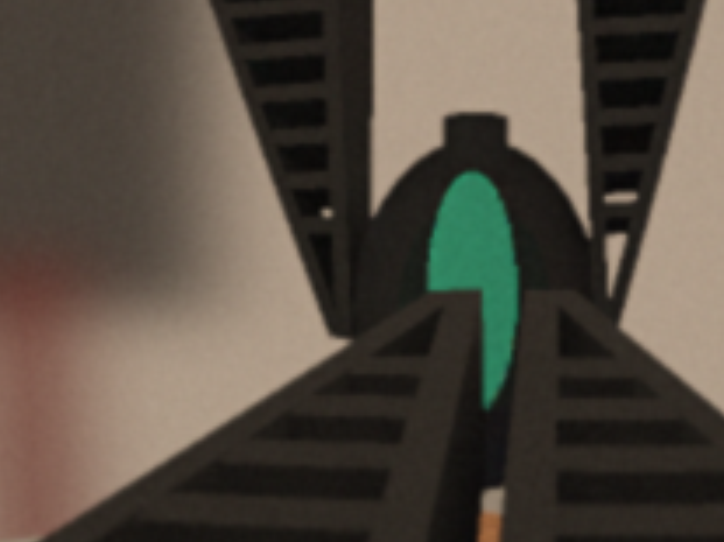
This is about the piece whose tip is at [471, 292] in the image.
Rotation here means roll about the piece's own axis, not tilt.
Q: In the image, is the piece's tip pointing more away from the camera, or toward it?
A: toward

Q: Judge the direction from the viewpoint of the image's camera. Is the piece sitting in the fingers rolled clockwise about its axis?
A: yes

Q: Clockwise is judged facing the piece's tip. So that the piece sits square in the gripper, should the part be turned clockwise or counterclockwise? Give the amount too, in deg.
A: 2 deg counterclockwise
